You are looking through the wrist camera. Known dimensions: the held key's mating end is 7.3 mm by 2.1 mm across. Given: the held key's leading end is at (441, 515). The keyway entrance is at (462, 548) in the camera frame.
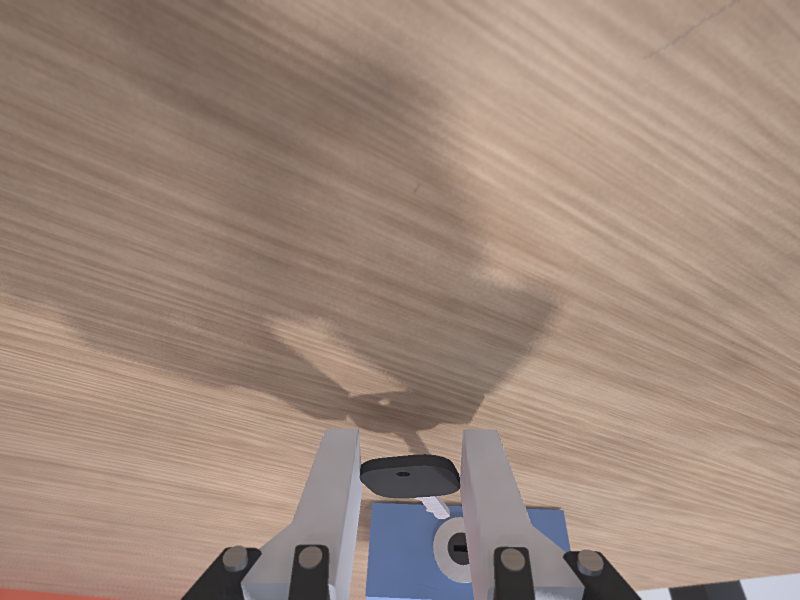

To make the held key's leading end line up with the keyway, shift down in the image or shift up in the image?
down
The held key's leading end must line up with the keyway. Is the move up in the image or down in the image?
down
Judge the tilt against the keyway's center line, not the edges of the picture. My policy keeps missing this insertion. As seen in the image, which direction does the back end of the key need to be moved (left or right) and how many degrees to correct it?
Right, 15 degrees
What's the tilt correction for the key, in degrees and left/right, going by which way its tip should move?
15° left
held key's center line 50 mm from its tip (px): (404, 469)
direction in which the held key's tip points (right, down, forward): [0.28, 0.62, 0.73]
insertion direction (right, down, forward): [0.02, 0.64, 0.77]
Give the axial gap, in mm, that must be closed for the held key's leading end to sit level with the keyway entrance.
Unclear when looking along the axis: probably 29 to 54 mm. A side view would help.
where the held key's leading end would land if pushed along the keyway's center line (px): (435, 545)
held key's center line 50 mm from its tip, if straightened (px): (451, 468)
